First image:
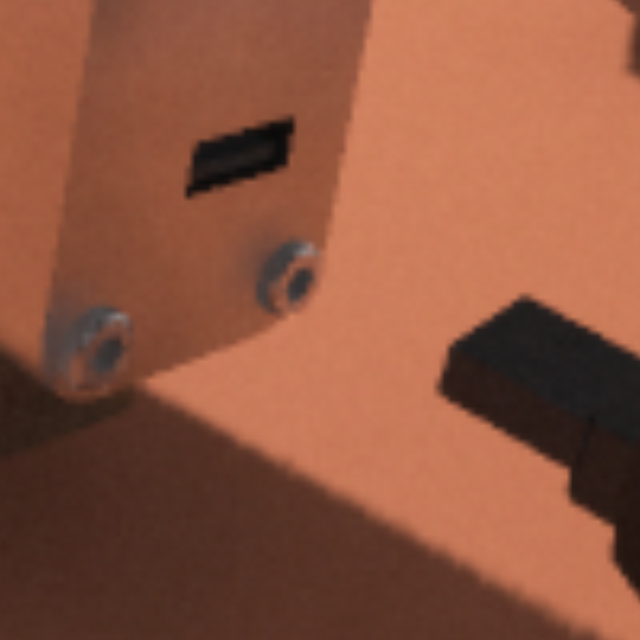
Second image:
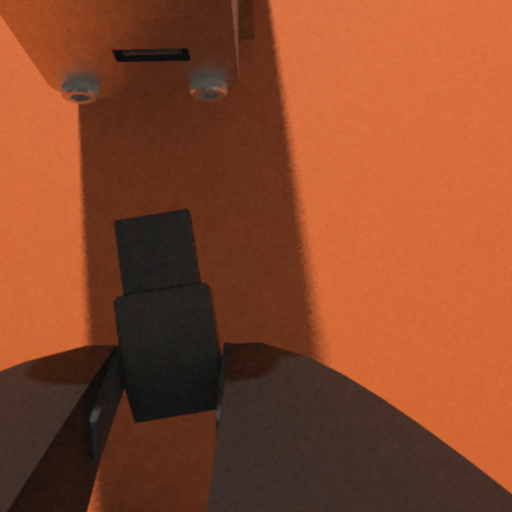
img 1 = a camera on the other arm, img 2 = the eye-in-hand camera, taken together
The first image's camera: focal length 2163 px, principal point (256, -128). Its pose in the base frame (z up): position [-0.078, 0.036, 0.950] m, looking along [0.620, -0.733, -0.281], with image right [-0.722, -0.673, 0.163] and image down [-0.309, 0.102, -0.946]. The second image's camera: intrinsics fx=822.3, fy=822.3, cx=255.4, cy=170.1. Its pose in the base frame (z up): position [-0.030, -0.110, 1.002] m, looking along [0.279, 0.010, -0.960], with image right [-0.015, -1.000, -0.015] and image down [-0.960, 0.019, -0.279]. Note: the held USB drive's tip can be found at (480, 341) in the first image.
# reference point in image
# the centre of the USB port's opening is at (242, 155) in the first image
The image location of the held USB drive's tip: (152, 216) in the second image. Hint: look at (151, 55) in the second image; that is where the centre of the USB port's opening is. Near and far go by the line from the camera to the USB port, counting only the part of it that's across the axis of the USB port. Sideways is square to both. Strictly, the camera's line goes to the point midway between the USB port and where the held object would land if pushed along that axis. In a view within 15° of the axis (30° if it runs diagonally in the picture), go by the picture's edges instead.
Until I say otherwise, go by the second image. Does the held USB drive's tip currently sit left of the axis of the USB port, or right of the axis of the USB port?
Right
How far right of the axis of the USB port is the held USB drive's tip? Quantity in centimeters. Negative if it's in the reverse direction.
0.07
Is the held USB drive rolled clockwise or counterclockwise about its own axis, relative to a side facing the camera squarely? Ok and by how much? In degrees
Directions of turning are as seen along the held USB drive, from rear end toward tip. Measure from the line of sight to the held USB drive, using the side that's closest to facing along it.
6° counterclockwise
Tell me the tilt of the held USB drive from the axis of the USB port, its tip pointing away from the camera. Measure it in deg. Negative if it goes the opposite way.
-4
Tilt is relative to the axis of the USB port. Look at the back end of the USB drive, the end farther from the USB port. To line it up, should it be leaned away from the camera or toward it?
Toward it
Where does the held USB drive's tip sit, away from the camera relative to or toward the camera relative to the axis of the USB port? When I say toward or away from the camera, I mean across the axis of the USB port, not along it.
Away
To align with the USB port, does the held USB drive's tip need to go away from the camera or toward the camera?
Toward
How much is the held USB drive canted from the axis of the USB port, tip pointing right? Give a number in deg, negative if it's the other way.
-9
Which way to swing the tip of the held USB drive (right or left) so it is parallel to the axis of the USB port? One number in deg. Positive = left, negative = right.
-9
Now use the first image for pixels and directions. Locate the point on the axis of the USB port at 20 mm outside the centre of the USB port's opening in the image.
(429, 257)
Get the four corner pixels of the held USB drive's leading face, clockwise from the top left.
(449, 342), (525, 292), (509, 341), (433, 394)
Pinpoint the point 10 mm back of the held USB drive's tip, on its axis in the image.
(595, 406)
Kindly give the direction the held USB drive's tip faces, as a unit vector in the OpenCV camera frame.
[-0.79, -0.37, 0.48]
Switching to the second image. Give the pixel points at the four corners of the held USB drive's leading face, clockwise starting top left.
(113, 220), (188, 208), (191, 212), (118, 224)
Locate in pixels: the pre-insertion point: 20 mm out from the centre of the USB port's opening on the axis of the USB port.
(149, 172)
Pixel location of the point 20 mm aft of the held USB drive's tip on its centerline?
(170, 342)
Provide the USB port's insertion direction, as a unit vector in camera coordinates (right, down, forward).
[-0.02, -0.96, 0.28]
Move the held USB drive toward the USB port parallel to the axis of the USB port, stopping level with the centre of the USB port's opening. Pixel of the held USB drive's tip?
(155, 65)
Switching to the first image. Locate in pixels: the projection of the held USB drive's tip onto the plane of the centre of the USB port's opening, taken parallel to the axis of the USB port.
(234, 202)
